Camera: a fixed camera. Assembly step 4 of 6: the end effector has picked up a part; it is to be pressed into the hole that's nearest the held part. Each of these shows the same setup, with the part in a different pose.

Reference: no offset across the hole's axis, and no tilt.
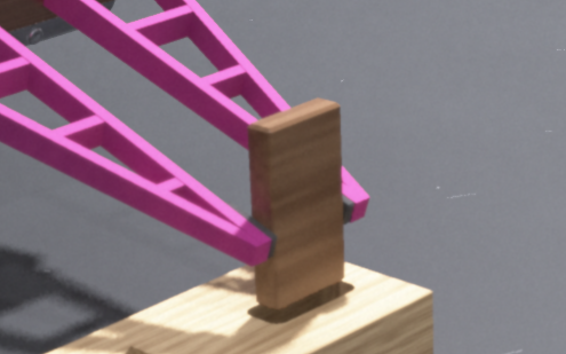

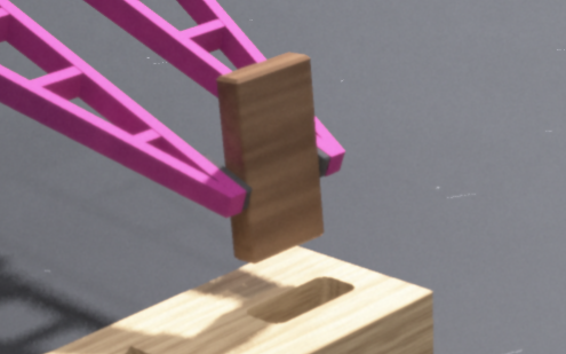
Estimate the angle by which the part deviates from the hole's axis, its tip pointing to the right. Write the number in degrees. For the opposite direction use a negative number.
2.5

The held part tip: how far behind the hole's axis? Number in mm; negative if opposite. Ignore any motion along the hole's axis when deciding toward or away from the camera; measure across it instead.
5.8

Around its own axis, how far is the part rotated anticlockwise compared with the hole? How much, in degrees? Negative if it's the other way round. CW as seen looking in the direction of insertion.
-1.5

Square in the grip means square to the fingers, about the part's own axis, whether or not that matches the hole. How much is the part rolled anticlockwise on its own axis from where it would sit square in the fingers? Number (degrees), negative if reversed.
-1.5
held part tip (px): (279, 247)
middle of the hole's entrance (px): (301, 299)
